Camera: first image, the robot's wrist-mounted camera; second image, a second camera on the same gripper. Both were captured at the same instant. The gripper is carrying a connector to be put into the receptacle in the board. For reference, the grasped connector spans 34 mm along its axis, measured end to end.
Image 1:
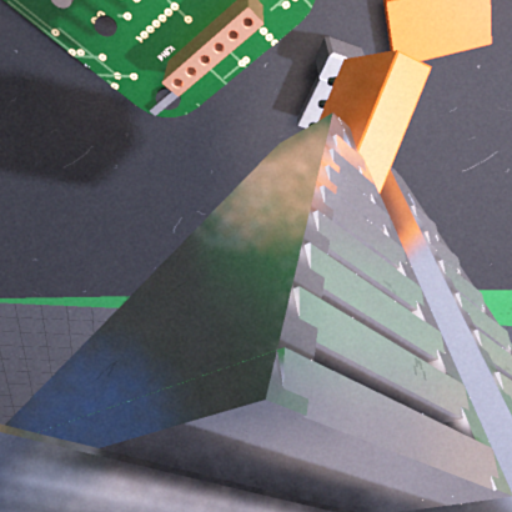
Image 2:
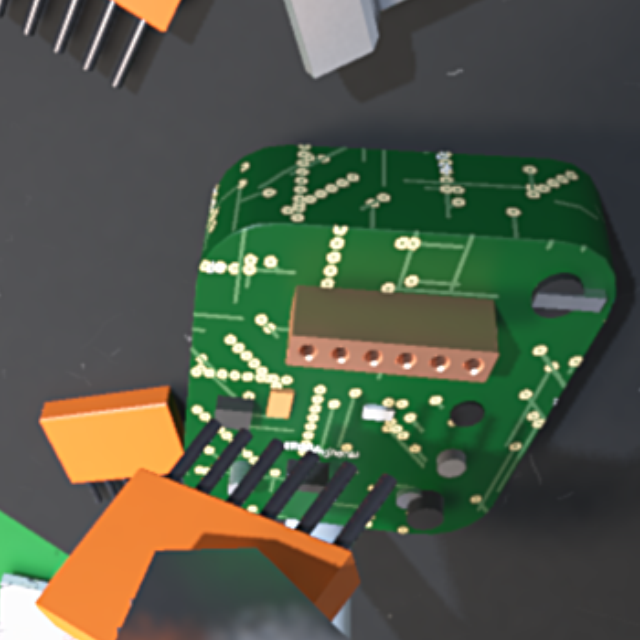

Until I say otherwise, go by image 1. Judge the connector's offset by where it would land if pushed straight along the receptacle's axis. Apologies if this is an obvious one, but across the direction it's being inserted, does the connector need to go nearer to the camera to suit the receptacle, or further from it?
nearer
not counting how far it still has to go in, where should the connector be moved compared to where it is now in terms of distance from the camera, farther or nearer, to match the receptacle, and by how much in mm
nearer, 1.7 mm
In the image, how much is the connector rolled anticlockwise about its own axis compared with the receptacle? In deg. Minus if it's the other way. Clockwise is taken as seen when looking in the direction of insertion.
21
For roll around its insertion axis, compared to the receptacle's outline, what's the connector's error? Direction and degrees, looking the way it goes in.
Counterclockwise 21°
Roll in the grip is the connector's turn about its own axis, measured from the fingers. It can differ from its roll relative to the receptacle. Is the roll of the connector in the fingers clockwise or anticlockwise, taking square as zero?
anticlockwise
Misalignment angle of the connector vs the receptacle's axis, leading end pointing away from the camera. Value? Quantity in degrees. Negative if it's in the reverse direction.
30
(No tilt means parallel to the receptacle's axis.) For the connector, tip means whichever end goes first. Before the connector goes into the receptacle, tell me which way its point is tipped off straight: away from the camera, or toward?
Away
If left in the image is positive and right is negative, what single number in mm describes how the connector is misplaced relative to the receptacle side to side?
-21.8 mm
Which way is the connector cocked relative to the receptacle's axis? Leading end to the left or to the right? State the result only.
left
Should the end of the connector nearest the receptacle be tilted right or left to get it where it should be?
right
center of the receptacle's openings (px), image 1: (211, 54)
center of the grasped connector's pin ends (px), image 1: (308, 137)
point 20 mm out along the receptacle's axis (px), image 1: (206, 93)
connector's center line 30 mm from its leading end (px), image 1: (364, 154)
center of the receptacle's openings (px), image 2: (388, 359)
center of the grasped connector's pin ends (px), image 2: (295, 449)
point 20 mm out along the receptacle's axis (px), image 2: (388, 454)
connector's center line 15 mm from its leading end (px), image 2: (224, 543)
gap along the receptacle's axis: 35.7 mm
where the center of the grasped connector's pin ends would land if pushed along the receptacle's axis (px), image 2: (310, 262)
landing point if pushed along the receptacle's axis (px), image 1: (296, 59)
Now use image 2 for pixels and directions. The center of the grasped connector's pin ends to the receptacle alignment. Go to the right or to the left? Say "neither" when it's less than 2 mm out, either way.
right
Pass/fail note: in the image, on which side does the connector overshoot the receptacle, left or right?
Left
